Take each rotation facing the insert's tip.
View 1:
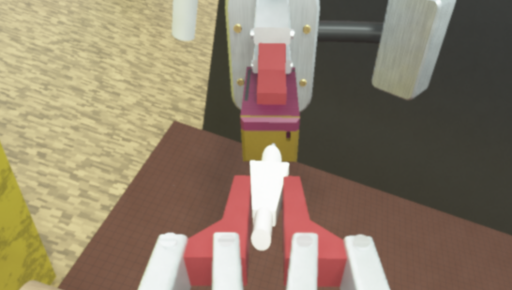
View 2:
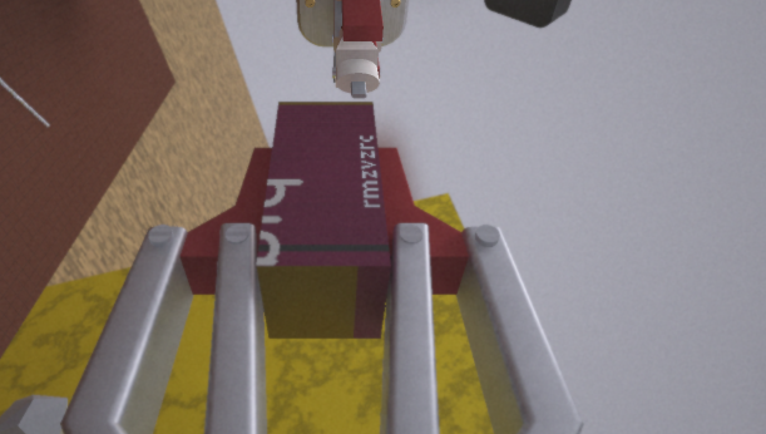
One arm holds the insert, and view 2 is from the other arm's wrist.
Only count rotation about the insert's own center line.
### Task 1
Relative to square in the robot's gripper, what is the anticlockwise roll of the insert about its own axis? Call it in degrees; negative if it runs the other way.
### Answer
0
